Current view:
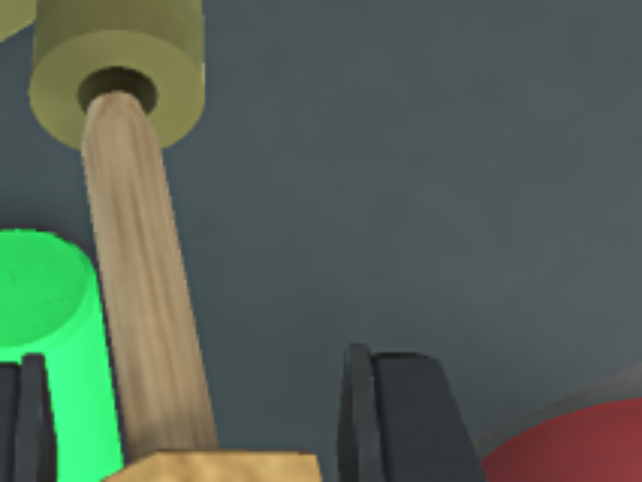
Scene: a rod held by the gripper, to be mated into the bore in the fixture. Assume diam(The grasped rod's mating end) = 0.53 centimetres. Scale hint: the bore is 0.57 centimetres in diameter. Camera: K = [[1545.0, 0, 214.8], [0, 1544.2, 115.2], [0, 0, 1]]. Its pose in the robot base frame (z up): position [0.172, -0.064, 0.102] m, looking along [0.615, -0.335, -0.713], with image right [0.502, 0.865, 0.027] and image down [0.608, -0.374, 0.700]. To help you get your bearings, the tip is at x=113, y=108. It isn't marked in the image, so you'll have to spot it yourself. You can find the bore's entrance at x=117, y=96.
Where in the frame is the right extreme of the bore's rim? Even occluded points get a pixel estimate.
x=157, y=97
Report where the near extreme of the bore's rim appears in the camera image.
x=118, y=66
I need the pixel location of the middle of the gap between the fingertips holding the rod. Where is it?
x=196, y=398
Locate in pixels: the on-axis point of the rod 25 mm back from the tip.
x=170, y=430
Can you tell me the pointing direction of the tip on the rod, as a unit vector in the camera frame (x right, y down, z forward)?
[-0.18, -0.78, 0.60]
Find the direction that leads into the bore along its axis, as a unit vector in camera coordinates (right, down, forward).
[-0.03, -0.70, 0.71]
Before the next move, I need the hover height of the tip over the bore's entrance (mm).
2 mm
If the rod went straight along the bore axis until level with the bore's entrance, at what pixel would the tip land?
x=113, y=90
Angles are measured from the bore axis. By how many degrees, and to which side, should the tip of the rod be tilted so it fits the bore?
9° to the right
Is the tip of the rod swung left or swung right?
It's swung left.
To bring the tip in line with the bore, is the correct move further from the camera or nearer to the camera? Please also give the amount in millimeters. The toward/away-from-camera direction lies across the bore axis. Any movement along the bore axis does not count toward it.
further, 1 mm
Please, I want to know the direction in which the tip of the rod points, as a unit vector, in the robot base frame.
[-0.19, -0.07, -0.98]
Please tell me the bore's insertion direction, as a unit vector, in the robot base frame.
[0.00, 0.00, -1.00]
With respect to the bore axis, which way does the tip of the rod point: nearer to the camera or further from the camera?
nearer
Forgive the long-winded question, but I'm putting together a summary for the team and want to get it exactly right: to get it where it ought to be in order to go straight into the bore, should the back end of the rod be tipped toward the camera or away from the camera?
Toward
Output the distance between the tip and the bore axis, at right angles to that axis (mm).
1 mm
